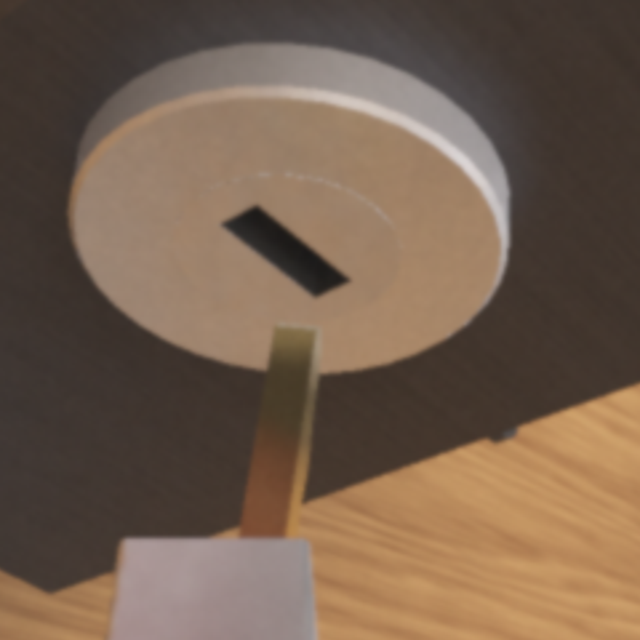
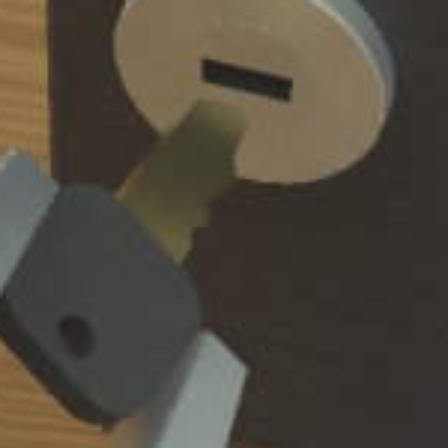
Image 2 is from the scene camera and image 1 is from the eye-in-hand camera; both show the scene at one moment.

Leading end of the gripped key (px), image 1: x=301, y=339
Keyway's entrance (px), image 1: x=287, y=252
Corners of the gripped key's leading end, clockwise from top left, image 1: x=281, y=322, x=321, y=326, x=321, y=355, x=281, y=351
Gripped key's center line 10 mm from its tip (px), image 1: x=281, y=468
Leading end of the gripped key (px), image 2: x=233, y=117
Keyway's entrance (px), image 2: x=246, y=80
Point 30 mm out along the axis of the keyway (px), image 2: x=142, y=294
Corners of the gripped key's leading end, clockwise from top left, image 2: x=216, y=112, x=232, y=103, x=250, y=122, x=233, y=132
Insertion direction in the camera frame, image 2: [0.36, -0.65, 0.67]
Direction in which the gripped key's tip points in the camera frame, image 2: [0.48, -0.58, 0.66]
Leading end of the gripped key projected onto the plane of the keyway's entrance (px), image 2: x=254, y=73
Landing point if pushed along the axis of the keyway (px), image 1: x=308, y=252
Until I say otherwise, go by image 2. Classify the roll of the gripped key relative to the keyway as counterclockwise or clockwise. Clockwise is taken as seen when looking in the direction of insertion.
Clockwise
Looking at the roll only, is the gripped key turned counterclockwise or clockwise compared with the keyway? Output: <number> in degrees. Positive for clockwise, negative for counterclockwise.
+41
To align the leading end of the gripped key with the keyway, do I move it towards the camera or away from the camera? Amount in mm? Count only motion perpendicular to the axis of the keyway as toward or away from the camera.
1 mm away
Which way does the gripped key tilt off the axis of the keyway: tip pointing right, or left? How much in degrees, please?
8° right
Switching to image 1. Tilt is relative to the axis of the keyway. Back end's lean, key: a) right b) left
b
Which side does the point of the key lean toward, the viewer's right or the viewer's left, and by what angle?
The viewer's right, 3°
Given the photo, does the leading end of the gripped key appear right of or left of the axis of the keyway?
Right
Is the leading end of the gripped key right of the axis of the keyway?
Yes
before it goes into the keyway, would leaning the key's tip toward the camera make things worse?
no
